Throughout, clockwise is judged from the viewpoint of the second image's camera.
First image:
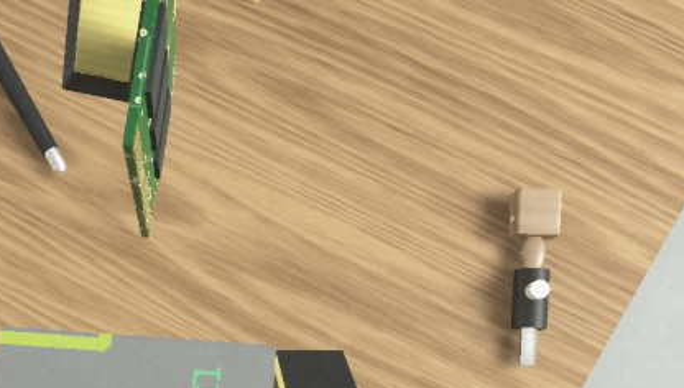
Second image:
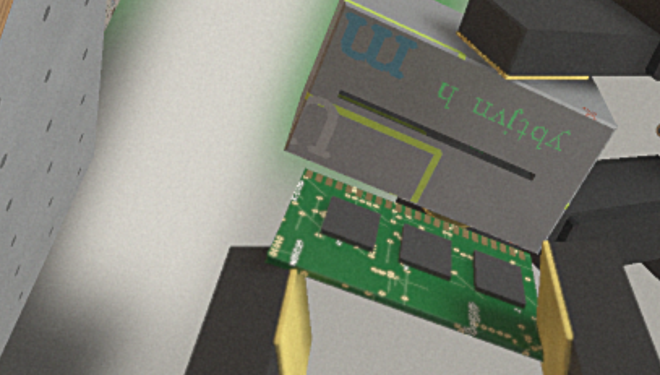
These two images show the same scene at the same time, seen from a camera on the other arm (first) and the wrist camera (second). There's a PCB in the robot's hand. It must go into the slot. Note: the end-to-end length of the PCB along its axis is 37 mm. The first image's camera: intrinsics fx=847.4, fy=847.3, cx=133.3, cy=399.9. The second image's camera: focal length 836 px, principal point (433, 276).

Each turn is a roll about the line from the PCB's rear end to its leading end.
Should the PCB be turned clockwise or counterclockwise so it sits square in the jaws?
Counterclockwise

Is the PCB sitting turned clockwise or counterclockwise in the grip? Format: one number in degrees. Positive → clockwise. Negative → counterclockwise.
23
